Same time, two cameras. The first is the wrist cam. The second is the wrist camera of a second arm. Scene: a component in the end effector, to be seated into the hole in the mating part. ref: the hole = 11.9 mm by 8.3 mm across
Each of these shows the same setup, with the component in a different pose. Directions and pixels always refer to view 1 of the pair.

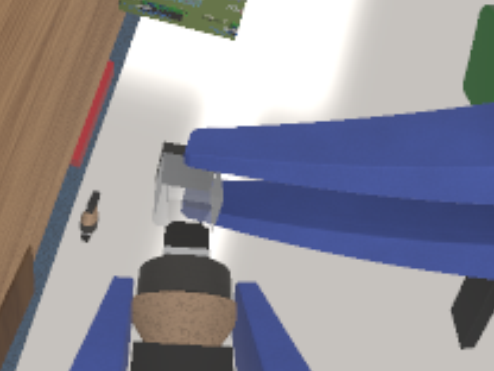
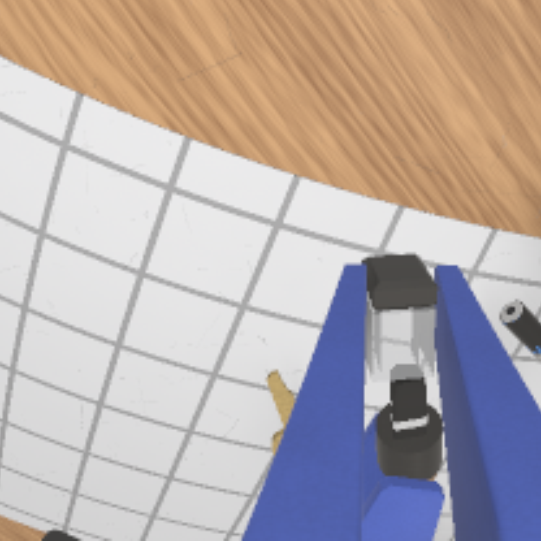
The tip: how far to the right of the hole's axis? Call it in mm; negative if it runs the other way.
-0.4

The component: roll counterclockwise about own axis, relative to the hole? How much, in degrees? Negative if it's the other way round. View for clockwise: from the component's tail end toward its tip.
7.3

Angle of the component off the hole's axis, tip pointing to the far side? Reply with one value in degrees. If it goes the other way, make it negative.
-2.3

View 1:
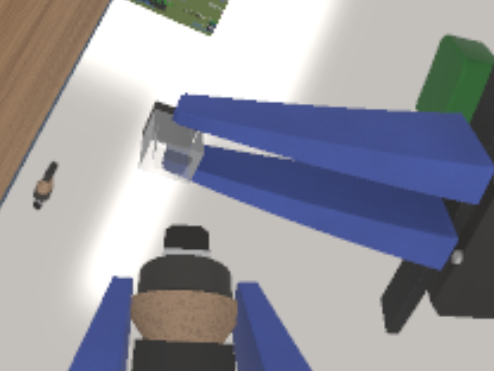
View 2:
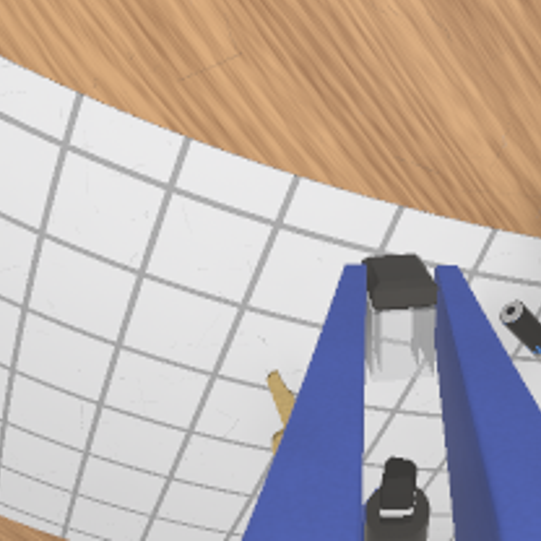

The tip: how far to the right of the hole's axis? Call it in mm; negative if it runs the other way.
4.4

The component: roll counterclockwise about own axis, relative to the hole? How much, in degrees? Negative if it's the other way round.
17.0

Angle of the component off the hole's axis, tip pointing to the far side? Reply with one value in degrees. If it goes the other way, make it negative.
0.6

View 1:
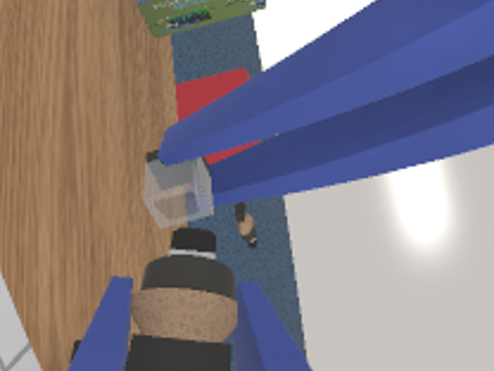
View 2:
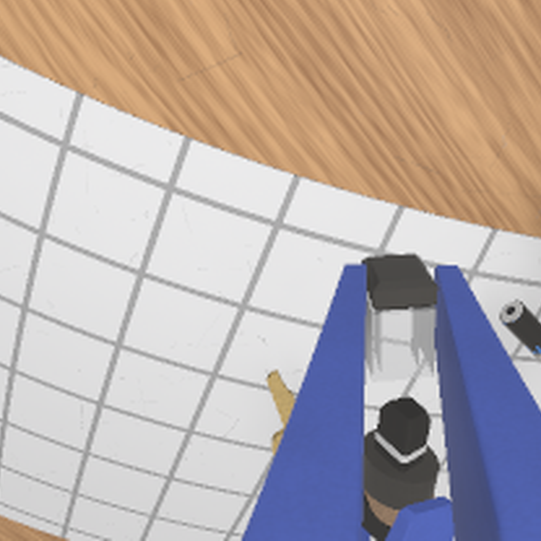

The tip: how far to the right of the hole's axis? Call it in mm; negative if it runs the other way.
4.3

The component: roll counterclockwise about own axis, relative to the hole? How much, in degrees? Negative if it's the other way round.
-24.9

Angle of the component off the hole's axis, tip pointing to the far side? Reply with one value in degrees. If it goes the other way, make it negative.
3.1
